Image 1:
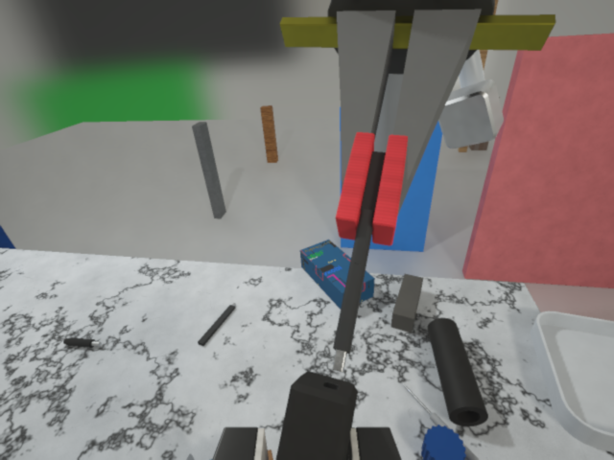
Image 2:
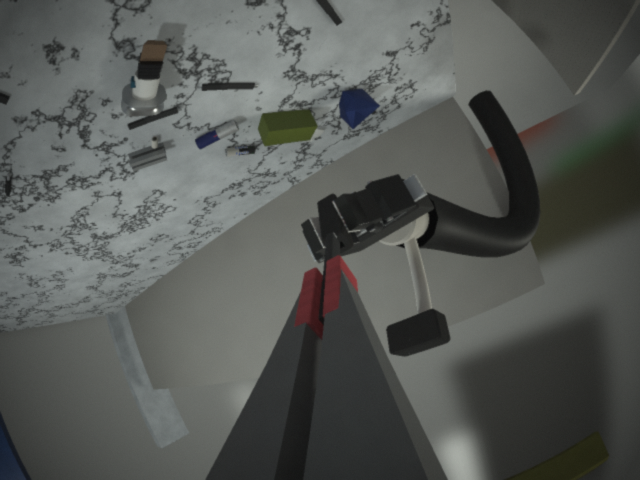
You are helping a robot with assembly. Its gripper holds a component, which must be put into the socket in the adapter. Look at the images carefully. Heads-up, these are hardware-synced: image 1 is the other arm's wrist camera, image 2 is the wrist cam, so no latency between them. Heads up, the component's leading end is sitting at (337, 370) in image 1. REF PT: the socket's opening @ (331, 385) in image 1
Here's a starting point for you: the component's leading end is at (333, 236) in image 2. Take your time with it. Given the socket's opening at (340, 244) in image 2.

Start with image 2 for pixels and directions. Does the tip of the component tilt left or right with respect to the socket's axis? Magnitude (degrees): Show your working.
Tip at (333, 236)
20 mm back along its center line: (332, 252)
If it were straight, that would be at (337, 258)
The difference has a component of 3.4 px left
At about 1.89 px/mm, that's 3.4 / 1.89 = 1.8 mm
Its back end leans asin(1.8 / 20) = 5° that way, so its tip points right
=> right, 5°

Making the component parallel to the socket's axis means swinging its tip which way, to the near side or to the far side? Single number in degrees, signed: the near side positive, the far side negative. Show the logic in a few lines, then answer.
If it were straight, the component would be seen about 37° from end-on
It's seen about 26° from end-on
Its back end leans 37 - 26 = 11° to the near side, so its tip points to the far side
=> 11

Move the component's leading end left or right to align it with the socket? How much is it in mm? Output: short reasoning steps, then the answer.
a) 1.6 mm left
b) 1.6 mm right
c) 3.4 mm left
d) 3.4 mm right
Tip at (333, 236), socket at (340, 244)
Gap along the axis ≈ 1.6 mm
Pushed straight in, it lands at (333, 234)
Its miss has a component of 5.7 px left
Scale that way ≈ 1.66 px/mm
Offset = 5.7 / 1.66 = 3.4 mm
=> d

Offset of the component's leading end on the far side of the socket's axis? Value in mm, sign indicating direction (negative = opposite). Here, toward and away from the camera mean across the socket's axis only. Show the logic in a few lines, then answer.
Image 2: tip at (333, 236), socket at (340, 244)
Image 1: tip at (337, 370), socket at (331, 385)
Let g be the gap along the axis, d the offset away from image 2's camera, and s the offset to the right in image 2
s ≈ -3.4 mm
In image 2 it looks -6.1 mm out along the axis: 0.64 g + 0.77 d + 0.01 s = -6.1
In image 1 it looks 4.1 mm out along the axis: 0.97 g - 0.23 d - 0.12 s = 4.1
Solving: g = 1.6 mm, d = -9.2 mm
=> -9.2
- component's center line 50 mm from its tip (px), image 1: (367, 214)
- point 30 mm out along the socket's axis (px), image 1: (352, 268)
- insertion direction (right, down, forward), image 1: [-0.20, 0.97, -0.16]
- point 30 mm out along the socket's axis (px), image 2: (348, 280)
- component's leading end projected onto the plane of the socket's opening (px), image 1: (336, 376)

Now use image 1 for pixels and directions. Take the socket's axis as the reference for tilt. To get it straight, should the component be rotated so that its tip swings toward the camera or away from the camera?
Away from the camera

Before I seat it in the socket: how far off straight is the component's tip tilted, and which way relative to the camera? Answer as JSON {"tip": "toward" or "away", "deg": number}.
{"tip": "toward", "deg": 13}
